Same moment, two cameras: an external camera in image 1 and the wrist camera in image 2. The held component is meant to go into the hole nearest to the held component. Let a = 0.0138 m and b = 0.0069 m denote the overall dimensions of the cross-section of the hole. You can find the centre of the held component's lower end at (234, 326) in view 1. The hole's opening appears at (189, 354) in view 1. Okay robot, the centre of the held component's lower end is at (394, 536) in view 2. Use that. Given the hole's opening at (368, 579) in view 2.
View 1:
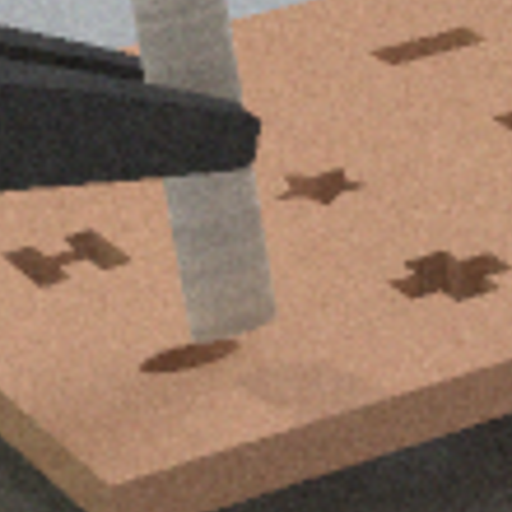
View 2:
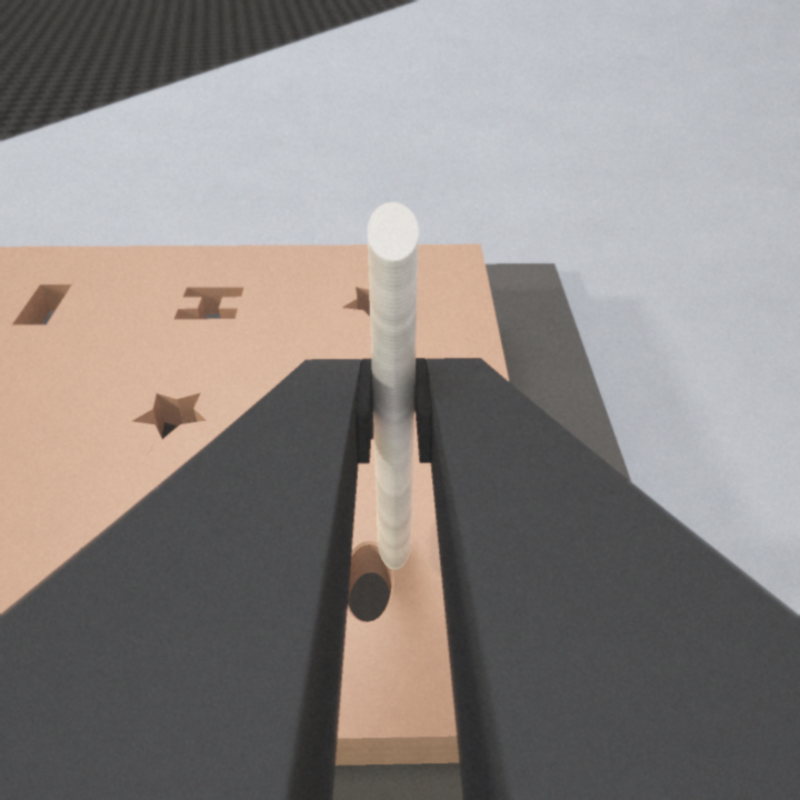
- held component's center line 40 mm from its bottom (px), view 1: (185, 34)
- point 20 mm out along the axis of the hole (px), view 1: (169, 211)
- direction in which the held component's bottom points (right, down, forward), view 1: [0.04, 0.85, 0.53]
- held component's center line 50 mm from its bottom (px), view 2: (393, 239)
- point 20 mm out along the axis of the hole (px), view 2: (363, 487)
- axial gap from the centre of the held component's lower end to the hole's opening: 4.0 mm
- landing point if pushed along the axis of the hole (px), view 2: (394, 552)
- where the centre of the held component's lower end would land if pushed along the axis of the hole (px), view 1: (238, 354)
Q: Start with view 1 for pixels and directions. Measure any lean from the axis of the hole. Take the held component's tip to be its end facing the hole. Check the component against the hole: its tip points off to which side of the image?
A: Right
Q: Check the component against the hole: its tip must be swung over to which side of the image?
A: Left
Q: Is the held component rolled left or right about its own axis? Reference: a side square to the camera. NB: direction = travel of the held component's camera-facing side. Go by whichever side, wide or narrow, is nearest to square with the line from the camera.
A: right
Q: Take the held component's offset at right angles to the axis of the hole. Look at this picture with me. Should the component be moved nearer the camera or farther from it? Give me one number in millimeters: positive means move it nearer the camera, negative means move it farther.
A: -1.8 mm
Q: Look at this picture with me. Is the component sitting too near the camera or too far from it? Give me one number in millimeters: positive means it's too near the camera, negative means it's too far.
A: +1.8 mm
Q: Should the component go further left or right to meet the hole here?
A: left
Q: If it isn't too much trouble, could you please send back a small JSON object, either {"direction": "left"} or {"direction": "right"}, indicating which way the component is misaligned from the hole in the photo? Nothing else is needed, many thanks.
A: {"direction": "right"}
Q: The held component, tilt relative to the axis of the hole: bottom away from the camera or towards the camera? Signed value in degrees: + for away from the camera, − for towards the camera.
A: 1
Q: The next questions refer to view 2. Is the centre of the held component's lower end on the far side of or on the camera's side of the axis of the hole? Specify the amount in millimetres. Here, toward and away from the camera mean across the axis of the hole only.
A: far side, 4.8 mm
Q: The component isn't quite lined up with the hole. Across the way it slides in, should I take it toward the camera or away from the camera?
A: toward
